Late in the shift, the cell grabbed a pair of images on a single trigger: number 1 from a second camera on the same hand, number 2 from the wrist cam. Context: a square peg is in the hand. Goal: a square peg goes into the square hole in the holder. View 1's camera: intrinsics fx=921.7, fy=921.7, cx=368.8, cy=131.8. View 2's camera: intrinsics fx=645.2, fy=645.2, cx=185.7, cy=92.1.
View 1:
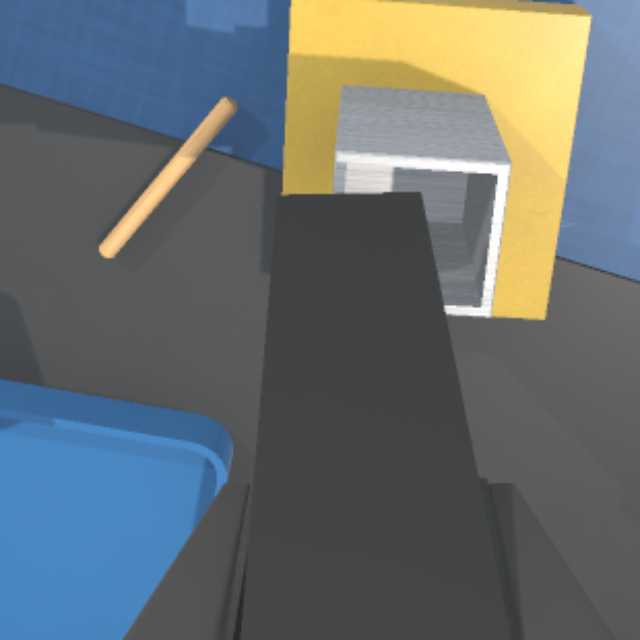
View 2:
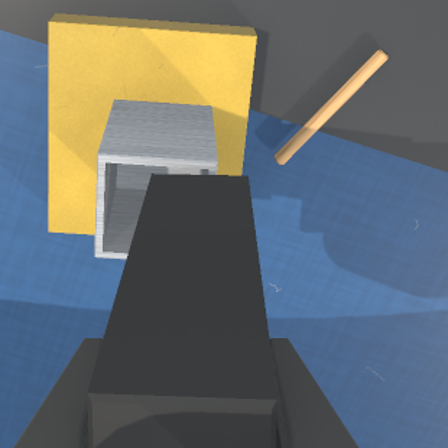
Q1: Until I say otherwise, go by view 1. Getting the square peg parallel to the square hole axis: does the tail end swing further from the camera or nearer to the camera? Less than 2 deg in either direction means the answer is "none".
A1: nearer
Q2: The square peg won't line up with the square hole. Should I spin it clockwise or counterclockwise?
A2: Spin it 4.2° clockwise.
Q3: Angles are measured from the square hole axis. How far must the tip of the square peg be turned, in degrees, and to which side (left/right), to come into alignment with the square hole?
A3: 2.6 degrees, right
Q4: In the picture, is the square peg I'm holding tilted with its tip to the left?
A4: Yes
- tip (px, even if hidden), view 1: (349, 251)
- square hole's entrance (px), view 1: (415, 237)
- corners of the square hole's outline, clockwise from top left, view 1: (346, 164), (498, 174), (481, 307), (337, 298)
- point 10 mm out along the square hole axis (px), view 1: (418, 263)
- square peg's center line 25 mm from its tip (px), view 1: (354, 340)
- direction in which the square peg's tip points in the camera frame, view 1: [-0.05, -0.44, 0.90]
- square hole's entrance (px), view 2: (154, 211)
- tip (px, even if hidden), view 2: (199, 218)
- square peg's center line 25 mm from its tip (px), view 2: (196, 264)
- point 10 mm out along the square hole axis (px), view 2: (152, 231)
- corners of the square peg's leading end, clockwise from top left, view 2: (154, 175), (245, 177), (243, 260), (155, 258)
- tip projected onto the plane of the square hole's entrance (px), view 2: (199, 209)
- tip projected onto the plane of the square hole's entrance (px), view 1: (350, 240)
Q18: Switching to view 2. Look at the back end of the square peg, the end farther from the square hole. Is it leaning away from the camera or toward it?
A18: Toward it
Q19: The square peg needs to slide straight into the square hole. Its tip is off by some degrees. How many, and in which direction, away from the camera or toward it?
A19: 6.5 degrees, away from the camera.
